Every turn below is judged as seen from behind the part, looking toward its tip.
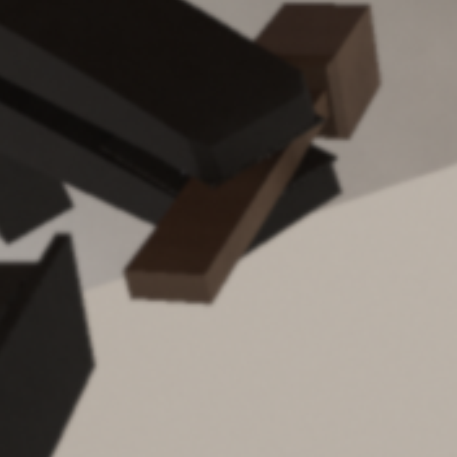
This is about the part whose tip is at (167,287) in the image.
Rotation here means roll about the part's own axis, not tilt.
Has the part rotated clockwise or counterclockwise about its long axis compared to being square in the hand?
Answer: counterclockwise
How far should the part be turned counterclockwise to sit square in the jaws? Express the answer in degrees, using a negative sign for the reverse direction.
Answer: -8
